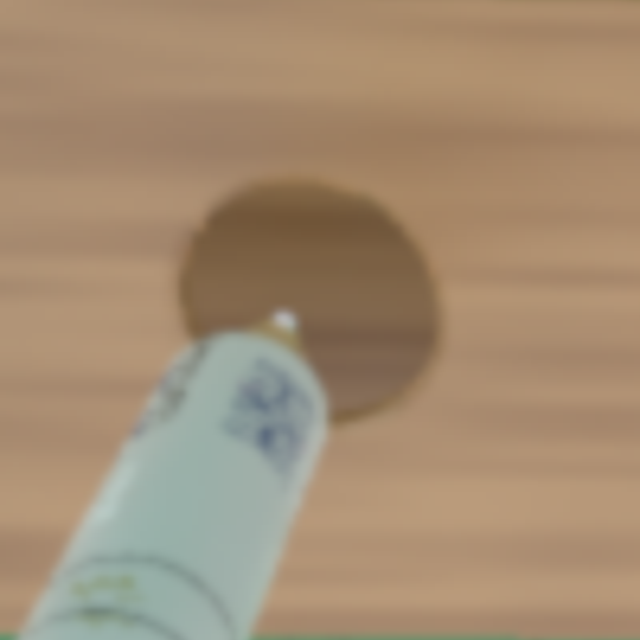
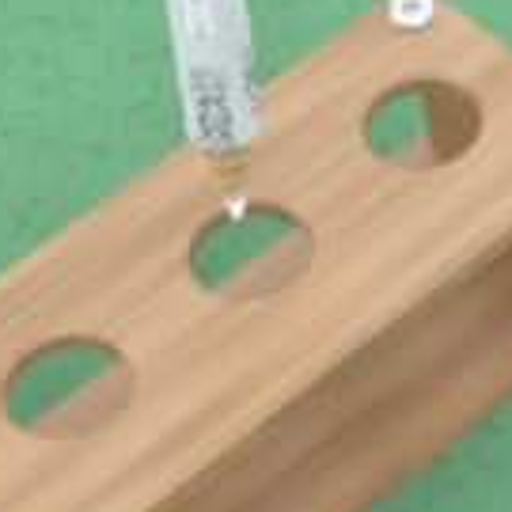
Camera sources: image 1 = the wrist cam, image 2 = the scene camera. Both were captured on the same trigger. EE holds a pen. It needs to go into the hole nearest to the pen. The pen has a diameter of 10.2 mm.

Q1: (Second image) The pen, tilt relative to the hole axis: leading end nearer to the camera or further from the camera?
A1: Nearer
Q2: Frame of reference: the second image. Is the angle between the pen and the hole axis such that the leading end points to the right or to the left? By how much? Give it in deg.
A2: 4° left
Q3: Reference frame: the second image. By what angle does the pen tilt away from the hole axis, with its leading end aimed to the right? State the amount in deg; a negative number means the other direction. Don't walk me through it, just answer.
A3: -4
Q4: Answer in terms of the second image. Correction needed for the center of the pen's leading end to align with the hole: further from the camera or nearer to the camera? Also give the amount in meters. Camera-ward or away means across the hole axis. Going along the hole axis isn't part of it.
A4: 0.0009 m nearer
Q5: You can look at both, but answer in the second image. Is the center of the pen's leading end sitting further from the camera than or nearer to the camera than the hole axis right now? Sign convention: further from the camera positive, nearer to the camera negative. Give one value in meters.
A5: 0.0009
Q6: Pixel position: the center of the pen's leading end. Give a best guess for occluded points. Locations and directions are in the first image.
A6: (284, 321)
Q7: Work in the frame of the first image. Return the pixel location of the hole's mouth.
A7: (307, 308)
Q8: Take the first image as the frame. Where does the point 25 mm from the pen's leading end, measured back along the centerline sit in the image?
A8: (228, 443)
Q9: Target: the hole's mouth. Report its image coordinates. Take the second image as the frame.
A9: (249, 248)
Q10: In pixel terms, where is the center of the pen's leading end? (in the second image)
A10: (237, 217)
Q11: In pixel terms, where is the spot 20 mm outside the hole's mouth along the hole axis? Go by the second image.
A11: (228, 160)
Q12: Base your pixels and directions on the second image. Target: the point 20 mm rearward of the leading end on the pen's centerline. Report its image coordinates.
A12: (223, 120)
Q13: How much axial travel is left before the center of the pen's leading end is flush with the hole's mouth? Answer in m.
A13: 0.0063 m
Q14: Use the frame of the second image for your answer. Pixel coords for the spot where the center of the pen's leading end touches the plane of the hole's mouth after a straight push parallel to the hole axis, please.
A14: (244, 244)
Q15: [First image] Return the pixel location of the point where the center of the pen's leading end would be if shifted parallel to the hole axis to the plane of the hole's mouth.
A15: (304, 293)
